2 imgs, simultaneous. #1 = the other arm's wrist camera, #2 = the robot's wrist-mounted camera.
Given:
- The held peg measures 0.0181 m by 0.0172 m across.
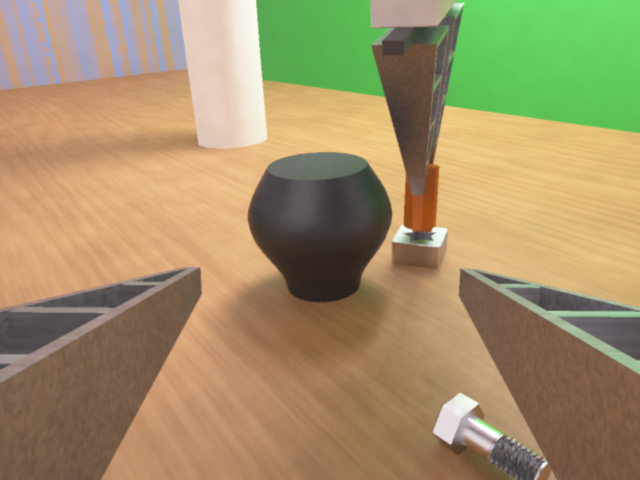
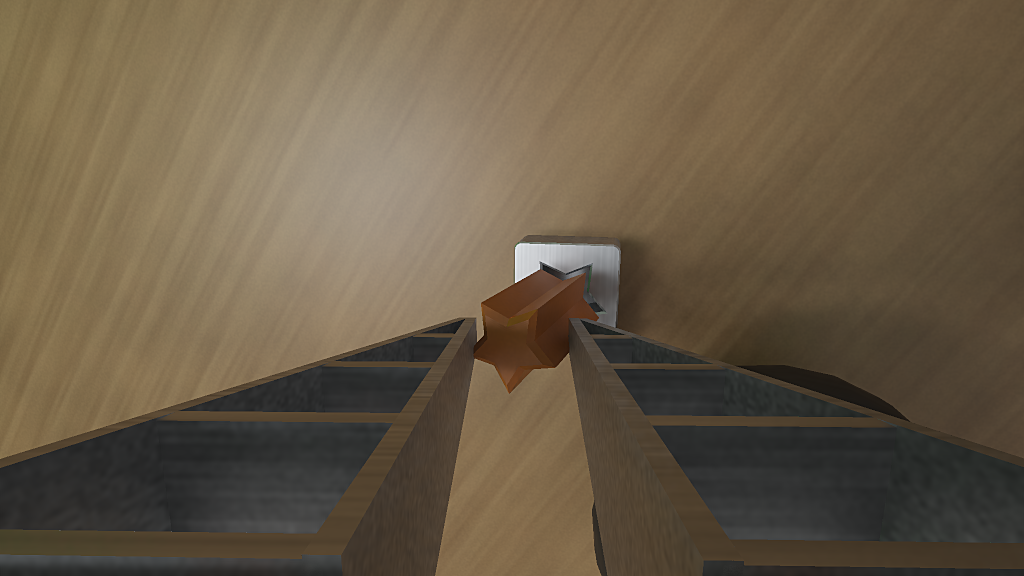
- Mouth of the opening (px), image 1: (420, 234)
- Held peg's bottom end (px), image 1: (420, 229)
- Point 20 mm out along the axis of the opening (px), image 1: (421, 201)
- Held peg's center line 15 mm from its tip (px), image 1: (421, 203)
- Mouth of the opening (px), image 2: (565, 297)
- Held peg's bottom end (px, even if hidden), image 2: (563, 301)
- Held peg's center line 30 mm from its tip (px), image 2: (519, 337)
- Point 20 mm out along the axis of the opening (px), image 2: (556, 319)
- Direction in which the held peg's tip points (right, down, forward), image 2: [0.37, -0.22, 0.90]
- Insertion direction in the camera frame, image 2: [0.18, -0.22, 0.96]
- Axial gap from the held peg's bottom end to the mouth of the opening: 3.1 mm
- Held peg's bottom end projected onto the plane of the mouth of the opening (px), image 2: (564, 298)
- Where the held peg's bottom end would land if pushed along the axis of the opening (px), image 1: (419, 234)
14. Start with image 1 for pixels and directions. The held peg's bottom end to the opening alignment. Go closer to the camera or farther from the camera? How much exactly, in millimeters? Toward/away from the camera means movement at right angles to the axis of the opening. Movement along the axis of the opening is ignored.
0.0 mm
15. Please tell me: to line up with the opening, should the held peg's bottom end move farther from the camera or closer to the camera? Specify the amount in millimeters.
0.0 mm
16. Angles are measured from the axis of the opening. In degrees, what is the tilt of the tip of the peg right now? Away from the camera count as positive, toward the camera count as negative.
-11.3°
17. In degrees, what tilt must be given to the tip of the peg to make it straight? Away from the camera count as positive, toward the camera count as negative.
+11.3°
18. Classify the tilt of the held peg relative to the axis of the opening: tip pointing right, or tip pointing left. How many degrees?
Left, 1.4 deg
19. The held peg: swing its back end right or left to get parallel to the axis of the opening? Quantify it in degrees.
Left, 1.4 deg
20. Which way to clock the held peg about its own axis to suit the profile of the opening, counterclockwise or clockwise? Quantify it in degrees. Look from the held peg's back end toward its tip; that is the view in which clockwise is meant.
Clockwise, 0.4 deg
